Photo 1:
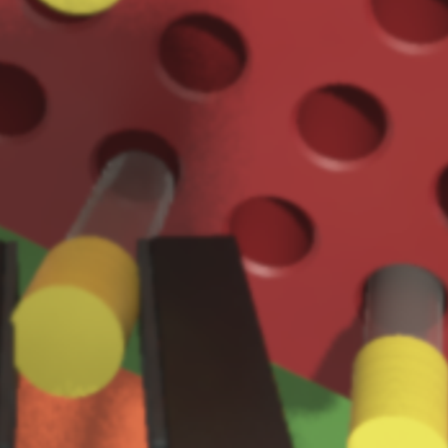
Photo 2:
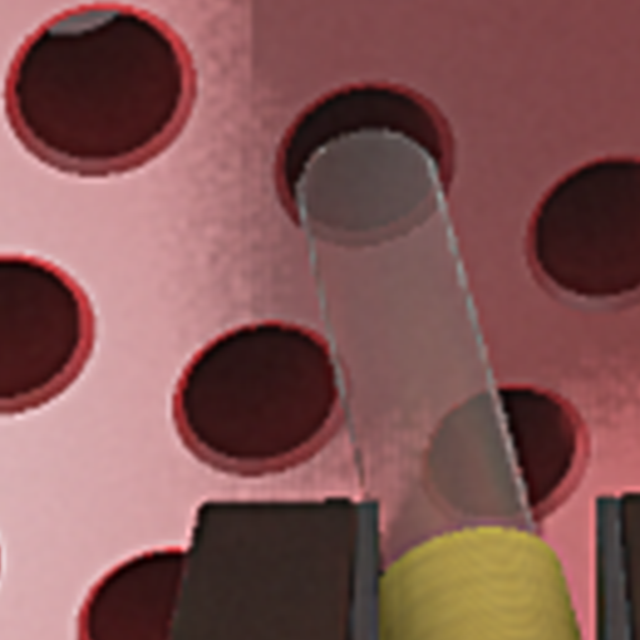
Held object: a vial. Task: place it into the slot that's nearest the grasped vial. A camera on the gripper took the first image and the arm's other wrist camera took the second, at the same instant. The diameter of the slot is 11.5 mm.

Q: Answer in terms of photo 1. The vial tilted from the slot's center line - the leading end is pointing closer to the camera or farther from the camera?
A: Farther
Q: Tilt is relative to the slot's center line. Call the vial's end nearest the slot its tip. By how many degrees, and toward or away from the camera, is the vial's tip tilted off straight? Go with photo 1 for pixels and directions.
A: 16 degrees, away from the camera.
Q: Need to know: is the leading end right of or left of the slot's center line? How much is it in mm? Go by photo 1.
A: 1 mm right
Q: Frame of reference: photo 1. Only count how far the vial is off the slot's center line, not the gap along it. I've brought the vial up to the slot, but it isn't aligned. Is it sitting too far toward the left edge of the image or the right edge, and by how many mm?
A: The right edge, 1 mm
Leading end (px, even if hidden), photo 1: (137, 185)
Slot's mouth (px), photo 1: (137, 170)
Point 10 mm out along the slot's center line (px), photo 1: (123, 213)
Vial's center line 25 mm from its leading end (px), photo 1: (107, 252)
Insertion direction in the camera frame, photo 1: [0.21, -0.43, 0.88]
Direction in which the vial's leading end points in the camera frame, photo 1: [0.18, -0.16, 0.97]
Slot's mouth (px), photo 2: (365, 165)
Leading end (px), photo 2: (364, 176)
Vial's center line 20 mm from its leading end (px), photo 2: (417, 390)
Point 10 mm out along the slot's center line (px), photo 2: (394, 232)
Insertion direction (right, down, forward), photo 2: [-0.23, -0.39, 0.89]
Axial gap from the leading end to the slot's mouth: 3 mm
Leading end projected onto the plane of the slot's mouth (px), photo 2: (357, 159)
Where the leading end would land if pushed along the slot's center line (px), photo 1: (141, 174)
